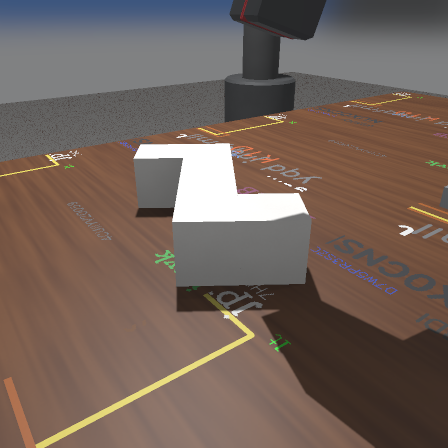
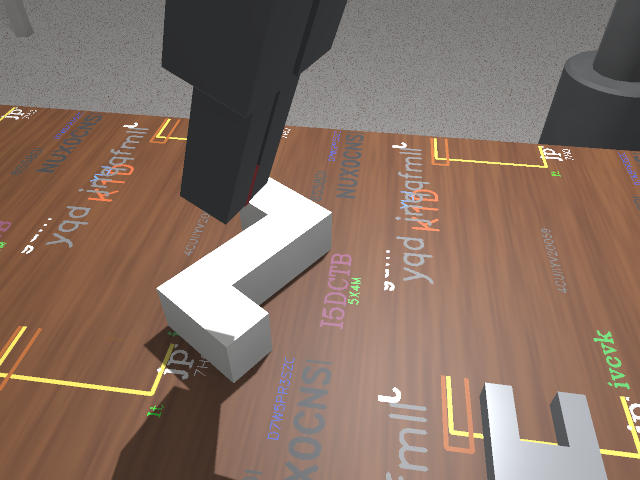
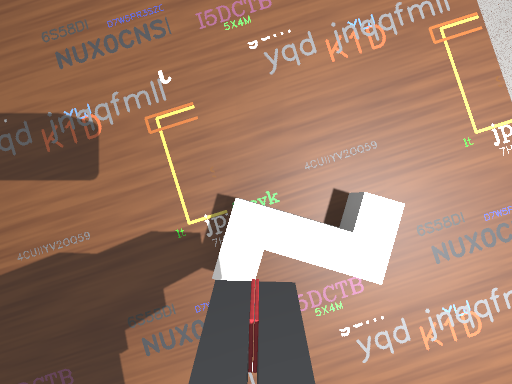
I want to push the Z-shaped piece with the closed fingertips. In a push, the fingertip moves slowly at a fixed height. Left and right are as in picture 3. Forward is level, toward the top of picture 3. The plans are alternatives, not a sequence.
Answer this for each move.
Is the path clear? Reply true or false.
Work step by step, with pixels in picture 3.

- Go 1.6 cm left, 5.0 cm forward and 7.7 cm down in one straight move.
Path of the gripper's tip: (254, 302) to (232, 183)
Height above the table: 9.1 cm to 1.4 cm
After 7.2 cm, a finger hits the Z-shaped piece at (233, 215).
Answer: false

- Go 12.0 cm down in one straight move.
Path of the gripper's tip: (254, 302) to (256, 246)
Height above the table: 9.1 cm to -2.9 cm
After 6.0 cm, a finger hits the Z-shaped piece at (253, 279).
Answer: false
